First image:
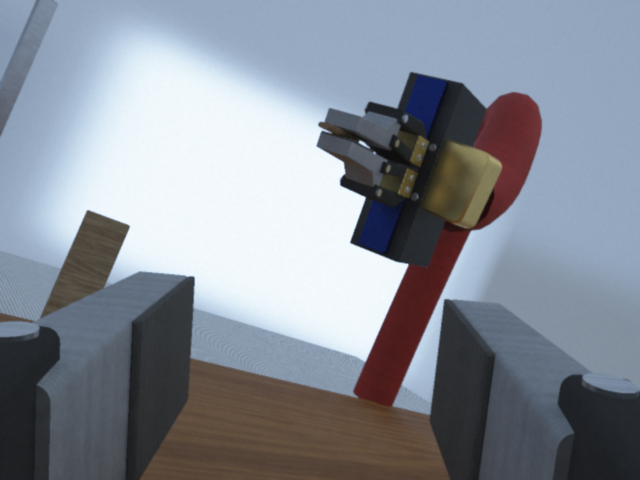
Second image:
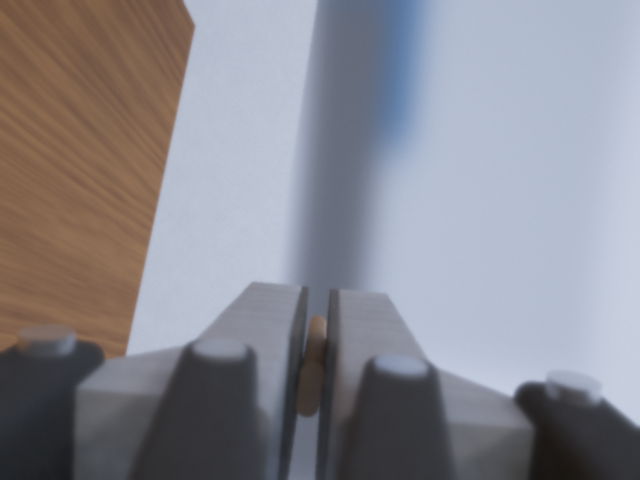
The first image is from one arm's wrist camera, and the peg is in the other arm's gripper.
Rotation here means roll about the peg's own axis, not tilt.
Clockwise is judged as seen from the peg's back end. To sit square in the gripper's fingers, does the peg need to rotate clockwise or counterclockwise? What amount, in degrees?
Counterclockwise, 4°
